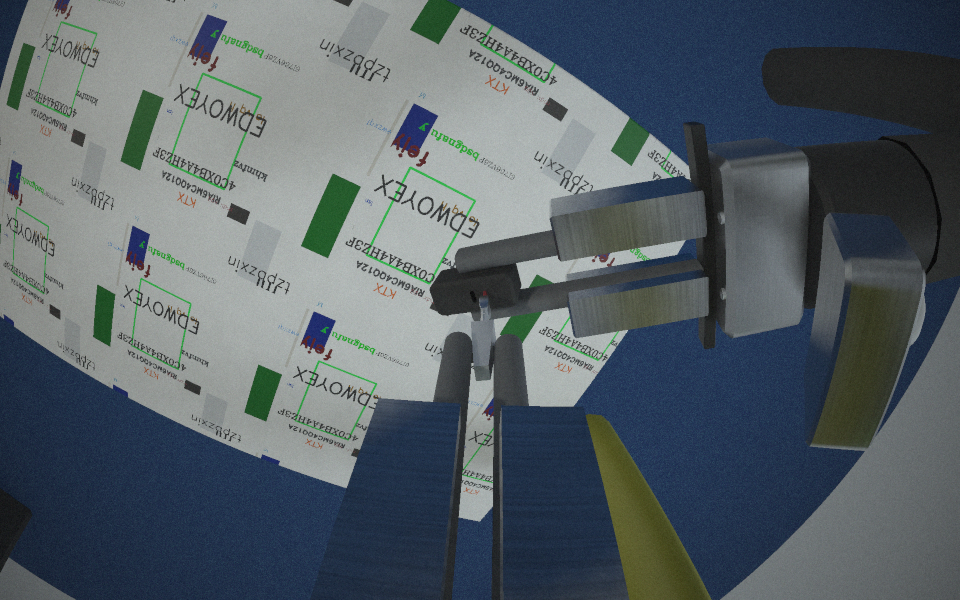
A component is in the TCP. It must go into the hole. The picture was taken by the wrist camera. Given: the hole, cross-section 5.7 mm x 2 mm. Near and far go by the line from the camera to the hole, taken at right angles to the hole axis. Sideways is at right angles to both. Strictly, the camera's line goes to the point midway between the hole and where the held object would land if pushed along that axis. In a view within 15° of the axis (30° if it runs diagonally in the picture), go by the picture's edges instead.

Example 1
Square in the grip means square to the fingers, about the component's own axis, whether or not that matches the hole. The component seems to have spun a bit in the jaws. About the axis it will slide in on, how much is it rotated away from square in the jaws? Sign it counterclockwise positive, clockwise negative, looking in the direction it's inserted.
8.9°

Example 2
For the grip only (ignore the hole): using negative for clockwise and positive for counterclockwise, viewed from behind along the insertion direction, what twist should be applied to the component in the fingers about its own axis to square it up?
-8.9°

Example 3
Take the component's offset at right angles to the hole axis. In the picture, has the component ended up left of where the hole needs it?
No

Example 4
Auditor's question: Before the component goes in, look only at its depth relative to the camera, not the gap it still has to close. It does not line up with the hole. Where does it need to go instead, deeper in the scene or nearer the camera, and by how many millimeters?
Deeper in the scene, 3.2 mm

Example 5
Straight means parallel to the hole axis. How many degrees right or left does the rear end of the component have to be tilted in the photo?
8.0° left.

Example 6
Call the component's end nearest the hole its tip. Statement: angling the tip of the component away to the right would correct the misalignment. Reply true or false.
true

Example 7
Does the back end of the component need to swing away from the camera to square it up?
Yes

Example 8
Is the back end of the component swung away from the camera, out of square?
No

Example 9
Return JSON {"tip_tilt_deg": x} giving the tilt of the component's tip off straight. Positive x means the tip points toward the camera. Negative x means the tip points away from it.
{"tip_tilt_deg": -9.1}
